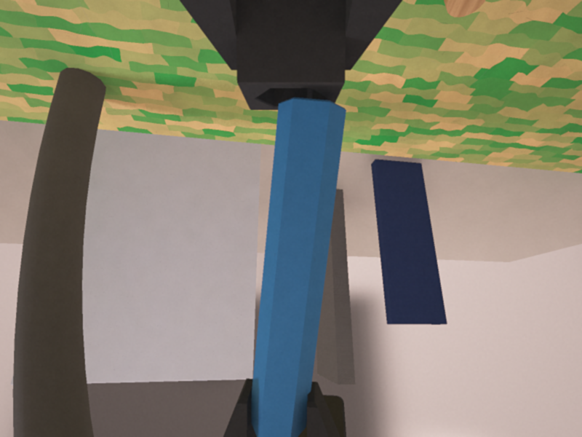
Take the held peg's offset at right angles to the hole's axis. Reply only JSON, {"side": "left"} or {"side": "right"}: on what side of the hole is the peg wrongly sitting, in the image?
{"side": "right"}

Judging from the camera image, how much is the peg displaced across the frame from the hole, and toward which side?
6 mm toward the right

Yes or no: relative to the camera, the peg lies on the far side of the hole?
No

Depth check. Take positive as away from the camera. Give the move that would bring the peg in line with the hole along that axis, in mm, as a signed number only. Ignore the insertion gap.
+3

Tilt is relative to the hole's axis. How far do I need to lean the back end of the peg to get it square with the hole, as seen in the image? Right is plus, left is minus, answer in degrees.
6°

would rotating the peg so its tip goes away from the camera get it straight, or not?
yes
